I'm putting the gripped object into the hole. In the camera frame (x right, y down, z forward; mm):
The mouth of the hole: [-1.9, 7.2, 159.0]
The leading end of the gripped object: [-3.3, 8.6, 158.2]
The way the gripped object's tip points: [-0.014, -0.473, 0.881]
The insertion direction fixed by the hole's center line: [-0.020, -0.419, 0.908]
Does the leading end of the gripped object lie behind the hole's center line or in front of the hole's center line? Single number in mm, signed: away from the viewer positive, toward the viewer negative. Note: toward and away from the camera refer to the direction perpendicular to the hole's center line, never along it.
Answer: +1

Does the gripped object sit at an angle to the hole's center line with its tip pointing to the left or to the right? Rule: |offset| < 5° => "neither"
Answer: neither

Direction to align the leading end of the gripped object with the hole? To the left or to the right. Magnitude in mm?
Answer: Right, 1 mm

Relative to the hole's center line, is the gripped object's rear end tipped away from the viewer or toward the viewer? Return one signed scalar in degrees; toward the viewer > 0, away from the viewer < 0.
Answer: -3
